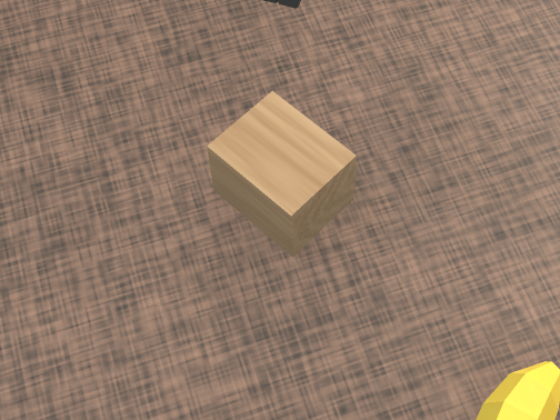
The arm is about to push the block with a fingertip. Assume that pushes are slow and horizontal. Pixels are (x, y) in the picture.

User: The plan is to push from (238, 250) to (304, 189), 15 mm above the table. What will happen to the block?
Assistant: It slides, and turns counterclockwise by about 40° (seen from above).
